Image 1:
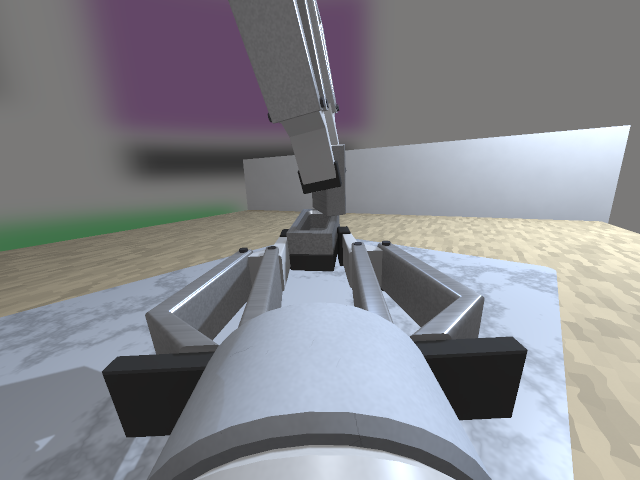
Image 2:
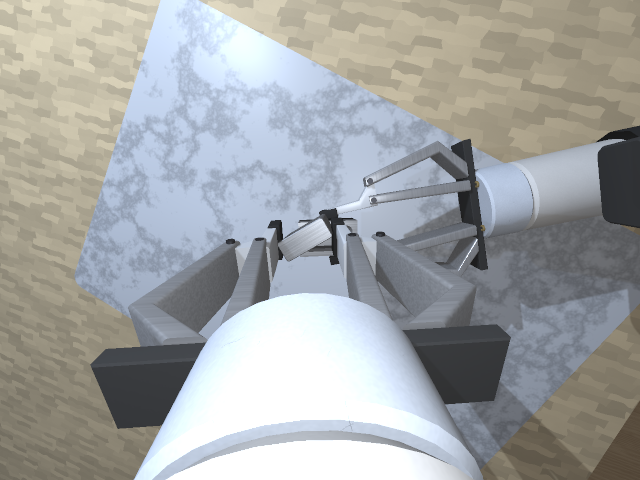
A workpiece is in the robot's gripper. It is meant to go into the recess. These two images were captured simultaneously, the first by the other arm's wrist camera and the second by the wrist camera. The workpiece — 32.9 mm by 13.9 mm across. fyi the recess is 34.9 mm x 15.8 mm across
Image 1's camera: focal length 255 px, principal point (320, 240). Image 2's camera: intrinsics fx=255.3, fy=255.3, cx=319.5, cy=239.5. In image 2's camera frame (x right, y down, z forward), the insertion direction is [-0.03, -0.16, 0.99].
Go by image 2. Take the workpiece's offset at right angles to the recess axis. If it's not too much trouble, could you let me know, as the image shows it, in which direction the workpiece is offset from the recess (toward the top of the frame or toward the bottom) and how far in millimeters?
Toward the top of the frame, 6.4 mm

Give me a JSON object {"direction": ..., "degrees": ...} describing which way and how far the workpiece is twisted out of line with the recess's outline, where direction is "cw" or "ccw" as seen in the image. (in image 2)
{"direction": "ccw", "degrees": 28}

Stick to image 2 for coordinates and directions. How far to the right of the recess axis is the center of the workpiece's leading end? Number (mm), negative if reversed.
-14.0

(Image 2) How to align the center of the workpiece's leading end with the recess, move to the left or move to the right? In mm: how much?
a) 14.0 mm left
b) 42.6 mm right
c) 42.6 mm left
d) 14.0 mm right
d

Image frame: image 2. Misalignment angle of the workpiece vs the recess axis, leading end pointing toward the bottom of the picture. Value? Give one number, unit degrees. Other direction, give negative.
0

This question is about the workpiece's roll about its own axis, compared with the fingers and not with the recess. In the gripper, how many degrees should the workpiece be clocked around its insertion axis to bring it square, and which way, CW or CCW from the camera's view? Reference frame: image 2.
28° CW
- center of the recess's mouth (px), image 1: (315, 219)
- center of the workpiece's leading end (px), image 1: (328, 210)
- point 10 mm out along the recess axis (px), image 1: (314, 205)
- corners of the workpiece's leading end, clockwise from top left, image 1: (312, 207), (328, 205), (346, 214), (327, 216)
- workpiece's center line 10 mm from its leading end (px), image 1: (327, 196)
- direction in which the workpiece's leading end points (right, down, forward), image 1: [0.05, 0.94, 0.33]
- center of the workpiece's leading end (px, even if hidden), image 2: (310, 231)
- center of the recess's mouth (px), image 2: (328, 238)
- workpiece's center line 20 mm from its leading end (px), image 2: (308, 234)
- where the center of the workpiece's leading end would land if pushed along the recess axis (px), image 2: (310, 230)
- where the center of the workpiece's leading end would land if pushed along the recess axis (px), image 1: (328, 212)

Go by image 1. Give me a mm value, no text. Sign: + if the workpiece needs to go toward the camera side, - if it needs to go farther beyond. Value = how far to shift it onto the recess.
12.3
